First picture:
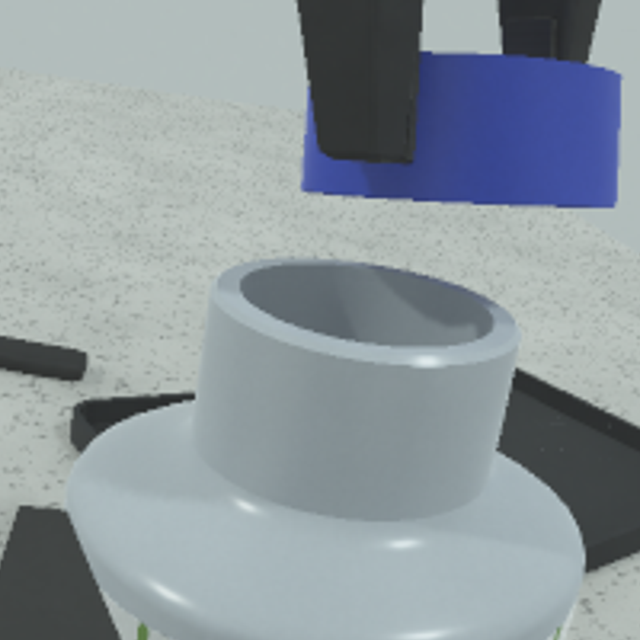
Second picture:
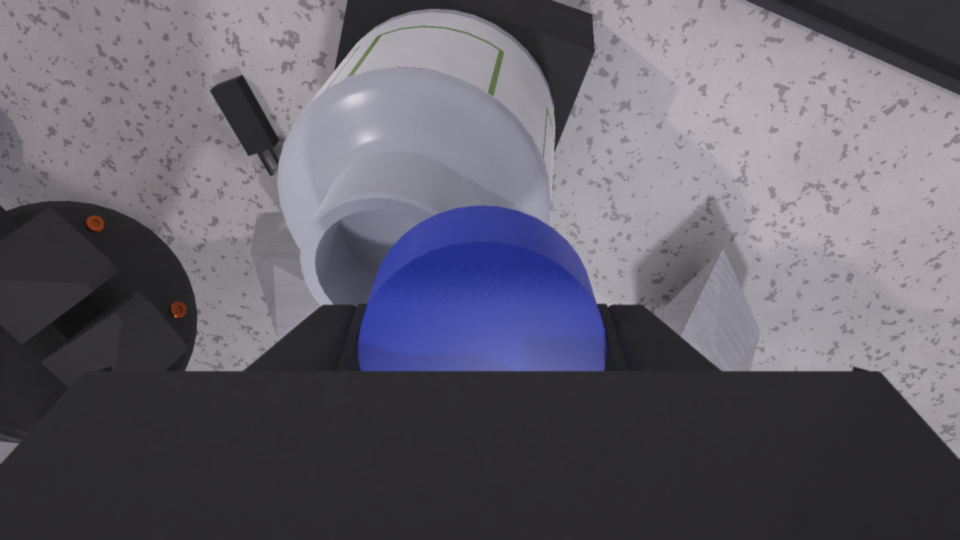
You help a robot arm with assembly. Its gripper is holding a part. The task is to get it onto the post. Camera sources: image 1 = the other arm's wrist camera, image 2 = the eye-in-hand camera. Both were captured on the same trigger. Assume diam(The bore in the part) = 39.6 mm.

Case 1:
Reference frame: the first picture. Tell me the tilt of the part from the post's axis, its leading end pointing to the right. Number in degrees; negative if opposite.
6
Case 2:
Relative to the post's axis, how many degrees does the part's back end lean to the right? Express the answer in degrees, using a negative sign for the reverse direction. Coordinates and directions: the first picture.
-6
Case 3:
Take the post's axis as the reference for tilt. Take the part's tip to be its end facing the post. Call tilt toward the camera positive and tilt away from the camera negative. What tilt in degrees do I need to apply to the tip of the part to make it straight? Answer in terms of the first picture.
-10°
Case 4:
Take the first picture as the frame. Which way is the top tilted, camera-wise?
Away from the camera.
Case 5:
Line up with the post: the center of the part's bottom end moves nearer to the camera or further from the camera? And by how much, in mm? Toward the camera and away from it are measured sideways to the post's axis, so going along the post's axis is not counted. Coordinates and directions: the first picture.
19.1 mm nearer
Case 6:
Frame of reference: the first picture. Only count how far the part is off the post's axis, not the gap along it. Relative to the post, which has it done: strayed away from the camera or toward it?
away
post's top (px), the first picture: (367, 301)
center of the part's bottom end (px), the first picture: (458, 200)
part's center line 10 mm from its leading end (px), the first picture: (462, 128)
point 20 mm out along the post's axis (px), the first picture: (394, 140)
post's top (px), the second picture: (387, 274)
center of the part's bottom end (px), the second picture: (482, 308)
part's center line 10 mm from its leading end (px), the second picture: (482, 334)
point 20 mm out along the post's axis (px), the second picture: (365, 334)
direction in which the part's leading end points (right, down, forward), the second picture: [0.00, -0.42, 0.91]
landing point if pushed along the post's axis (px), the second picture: (487, 278)
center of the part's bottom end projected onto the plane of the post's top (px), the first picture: (445, 274)
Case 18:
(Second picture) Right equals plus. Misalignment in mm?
20.4 mm
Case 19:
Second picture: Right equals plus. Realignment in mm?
-20.4 mm
